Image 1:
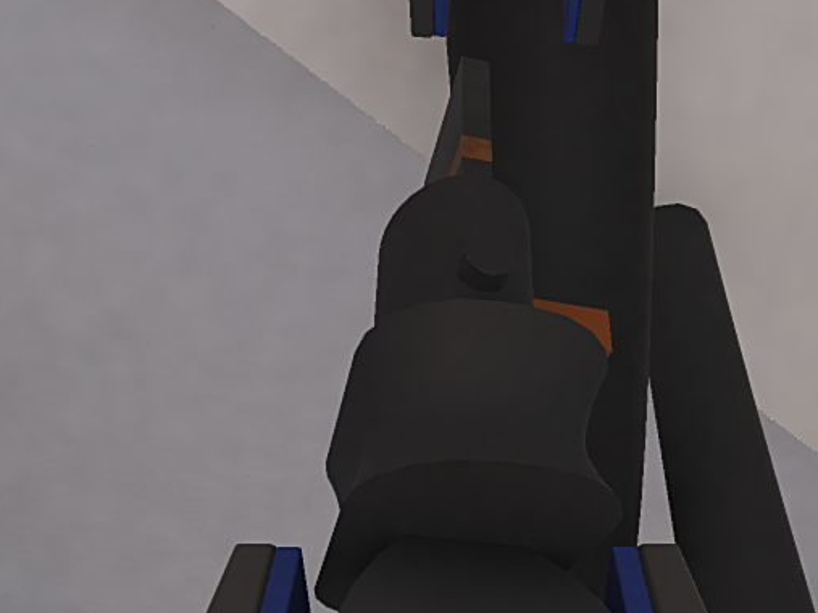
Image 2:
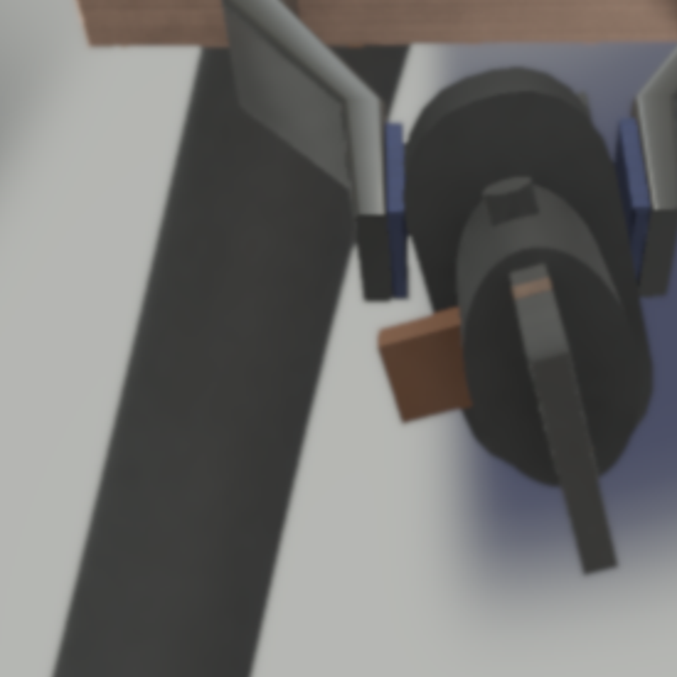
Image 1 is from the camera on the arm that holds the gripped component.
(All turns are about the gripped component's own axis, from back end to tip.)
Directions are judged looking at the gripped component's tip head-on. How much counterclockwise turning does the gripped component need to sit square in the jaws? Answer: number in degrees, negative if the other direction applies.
-14
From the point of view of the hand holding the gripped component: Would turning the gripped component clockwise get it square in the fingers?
no
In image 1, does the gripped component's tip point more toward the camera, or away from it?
away
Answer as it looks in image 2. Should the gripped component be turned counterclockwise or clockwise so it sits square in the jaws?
clockwise
